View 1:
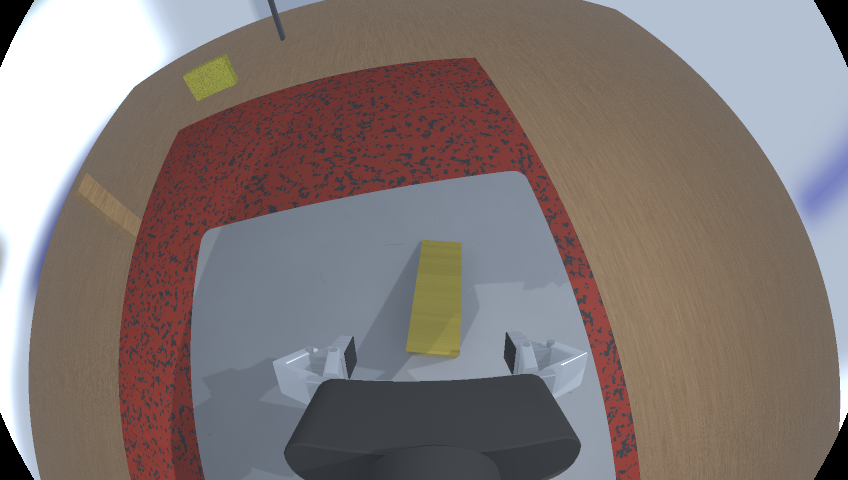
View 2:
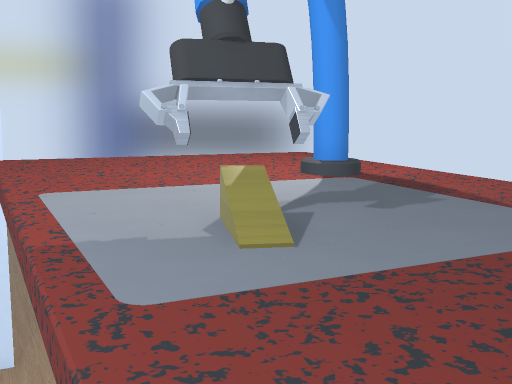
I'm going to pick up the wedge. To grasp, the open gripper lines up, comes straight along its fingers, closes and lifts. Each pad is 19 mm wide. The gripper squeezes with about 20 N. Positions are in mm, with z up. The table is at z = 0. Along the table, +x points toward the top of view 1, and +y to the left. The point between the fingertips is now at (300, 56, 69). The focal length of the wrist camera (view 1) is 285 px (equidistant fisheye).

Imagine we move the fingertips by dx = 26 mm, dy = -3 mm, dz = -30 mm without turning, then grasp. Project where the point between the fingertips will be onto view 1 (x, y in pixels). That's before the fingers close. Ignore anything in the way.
(433, 318)

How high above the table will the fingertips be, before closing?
39 mm

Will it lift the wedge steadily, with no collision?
Yes.

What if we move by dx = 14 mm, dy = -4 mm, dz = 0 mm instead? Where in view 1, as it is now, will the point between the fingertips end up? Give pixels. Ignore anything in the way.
(435, 327)

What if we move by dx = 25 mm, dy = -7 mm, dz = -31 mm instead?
(439, 320)

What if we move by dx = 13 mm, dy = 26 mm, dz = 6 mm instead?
(388, 328)

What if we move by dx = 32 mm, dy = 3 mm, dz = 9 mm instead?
(425, 296)
